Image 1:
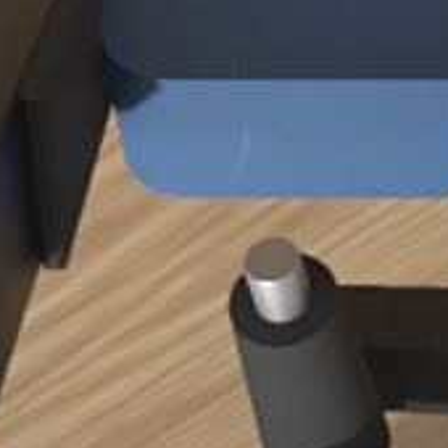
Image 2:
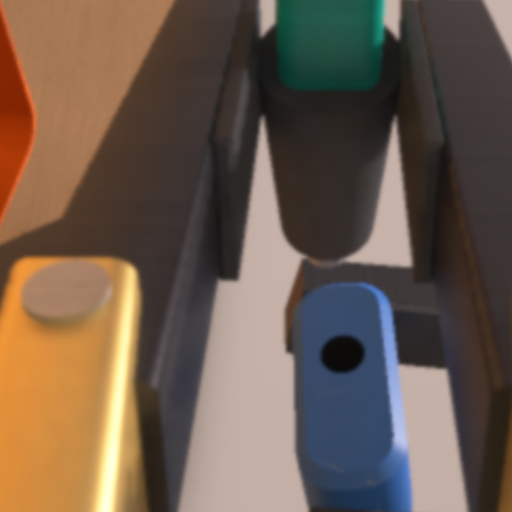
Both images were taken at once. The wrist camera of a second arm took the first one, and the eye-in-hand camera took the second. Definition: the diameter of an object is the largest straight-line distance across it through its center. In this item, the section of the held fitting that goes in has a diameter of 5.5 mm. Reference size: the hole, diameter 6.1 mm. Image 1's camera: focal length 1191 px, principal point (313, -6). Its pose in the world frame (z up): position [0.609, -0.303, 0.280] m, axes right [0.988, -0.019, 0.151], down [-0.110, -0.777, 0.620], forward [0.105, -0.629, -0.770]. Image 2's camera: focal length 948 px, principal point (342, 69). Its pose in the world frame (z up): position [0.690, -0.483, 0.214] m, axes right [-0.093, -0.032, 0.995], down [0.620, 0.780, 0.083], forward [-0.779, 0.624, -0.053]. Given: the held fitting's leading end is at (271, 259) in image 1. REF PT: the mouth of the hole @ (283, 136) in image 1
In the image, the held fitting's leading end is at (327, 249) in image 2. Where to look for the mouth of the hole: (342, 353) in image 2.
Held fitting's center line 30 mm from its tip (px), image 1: (321, 424)
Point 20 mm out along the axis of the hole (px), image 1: (287, 263)
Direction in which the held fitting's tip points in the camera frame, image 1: [-0.16, -0.75, -0.64]
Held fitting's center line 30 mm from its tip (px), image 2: (329, 85)
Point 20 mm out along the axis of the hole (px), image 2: (326, 254)
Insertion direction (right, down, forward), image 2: [0.10, 0.78, 0.61]
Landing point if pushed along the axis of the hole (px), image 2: (341, 344)
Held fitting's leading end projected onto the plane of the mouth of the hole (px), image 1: (265, 136)

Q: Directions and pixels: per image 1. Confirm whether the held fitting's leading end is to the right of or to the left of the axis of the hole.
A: Left

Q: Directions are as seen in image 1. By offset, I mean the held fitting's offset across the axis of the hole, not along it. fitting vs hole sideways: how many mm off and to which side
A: 2 mm, left

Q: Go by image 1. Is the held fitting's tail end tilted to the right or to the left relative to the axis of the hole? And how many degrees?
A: Right, 9°

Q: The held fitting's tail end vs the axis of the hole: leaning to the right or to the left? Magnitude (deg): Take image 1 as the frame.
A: Right, 9°

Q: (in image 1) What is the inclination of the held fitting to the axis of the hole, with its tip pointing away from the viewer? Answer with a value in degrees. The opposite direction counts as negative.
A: 7

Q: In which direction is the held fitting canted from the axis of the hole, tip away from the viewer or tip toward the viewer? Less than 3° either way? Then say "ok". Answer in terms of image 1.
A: Away
